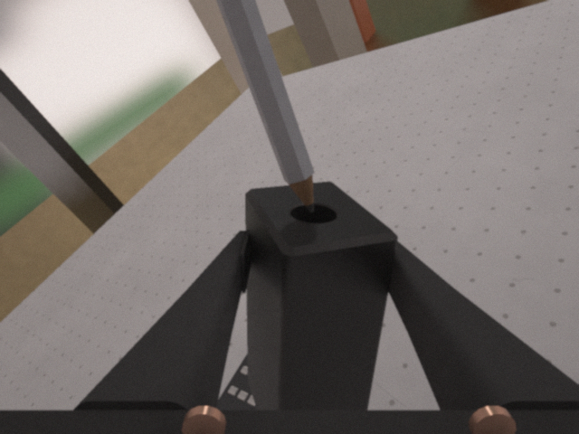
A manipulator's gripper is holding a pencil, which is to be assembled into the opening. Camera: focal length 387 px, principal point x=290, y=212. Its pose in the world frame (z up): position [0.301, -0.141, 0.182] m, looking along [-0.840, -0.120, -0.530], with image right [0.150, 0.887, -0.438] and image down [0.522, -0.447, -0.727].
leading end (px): x=311, y=211
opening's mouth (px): x=313, y=212
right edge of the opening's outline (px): x=336, y=214
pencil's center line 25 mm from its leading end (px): x=280, y=123
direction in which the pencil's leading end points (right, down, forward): [0.33, 0.87, 0.37]
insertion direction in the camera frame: [-0.04, 0.90, 0.42]
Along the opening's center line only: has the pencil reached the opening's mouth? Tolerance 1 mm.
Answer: yes
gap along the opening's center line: 0.3 mm
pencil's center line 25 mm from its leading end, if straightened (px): x=318, y=118
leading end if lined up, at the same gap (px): x=313, y=211
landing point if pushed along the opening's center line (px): x=311, y=212
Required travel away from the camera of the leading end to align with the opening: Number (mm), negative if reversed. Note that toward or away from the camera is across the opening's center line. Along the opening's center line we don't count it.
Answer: 0.2
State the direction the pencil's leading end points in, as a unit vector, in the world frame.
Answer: [0.19, -0.14, -0.97]
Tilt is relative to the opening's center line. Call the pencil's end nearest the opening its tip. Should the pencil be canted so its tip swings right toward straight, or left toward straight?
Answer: Left
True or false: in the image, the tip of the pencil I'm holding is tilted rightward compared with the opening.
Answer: True
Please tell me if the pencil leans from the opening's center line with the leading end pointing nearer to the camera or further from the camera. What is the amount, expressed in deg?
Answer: 0°
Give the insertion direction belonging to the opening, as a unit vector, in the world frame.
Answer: [0.11, -0.49, -0.87]
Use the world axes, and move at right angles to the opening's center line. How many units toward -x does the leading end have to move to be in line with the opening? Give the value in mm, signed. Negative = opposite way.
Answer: 0.1
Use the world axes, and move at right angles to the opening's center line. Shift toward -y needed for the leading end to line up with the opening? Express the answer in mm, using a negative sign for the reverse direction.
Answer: -0.5
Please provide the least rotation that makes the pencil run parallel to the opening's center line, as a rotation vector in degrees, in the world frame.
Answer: [-21, 4, -5]
